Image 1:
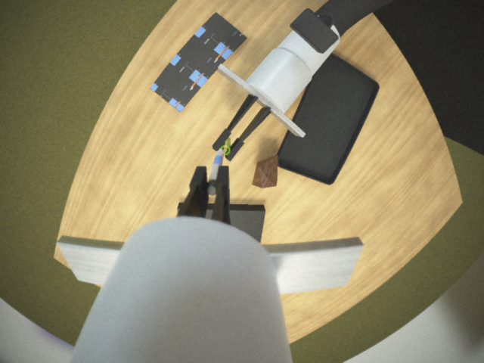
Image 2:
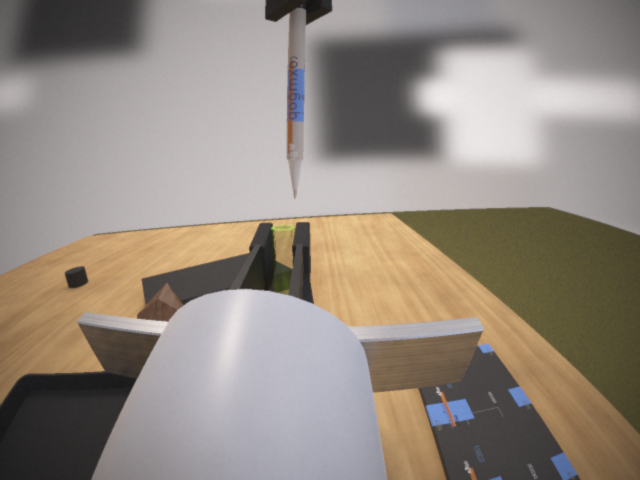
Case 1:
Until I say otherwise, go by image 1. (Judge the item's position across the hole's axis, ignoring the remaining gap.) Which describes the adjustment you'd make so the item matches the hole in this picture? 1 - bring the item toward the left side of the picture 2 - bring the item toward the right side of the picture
2

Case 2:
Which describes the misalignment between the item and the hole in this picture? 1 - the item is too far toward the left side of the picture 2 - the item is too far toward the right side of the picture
1

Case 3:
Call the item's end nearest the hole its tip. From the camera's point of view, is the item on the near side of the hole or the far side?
The near side.

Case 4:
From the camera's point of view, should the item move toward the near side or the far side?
Toward the far side.

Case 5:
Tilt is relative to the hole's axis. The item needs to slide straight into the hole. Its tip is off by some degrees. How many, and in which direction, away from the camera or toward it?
2 degrees, away from the camera.

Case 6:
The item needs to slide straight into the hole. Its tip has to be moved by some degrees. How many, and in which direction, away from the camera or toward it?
2 degrees, toward the camera.
